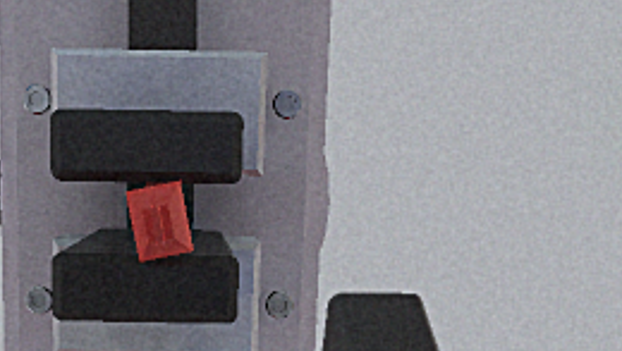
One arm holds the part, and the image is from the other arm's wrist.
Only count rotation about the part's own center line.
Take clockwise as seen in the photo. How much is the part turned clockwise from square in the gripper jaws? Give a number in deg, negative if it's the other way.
-12

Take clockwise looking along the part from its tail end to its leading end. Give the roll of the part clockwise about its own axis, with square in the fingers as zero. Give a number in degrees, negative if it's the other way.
12

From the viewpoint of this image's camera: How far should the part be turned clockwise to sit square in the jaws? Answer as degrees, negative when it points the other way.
12
